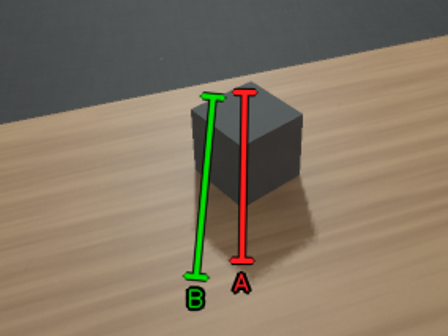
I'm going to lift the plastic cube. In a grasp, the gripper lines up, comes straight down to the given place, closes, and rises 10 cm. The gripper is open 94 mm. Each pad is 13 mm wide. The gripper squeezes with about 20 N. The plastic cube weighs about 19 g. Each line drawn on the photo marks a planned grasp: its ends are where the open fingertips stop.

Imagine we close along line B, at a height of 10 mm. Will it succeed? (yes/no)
no
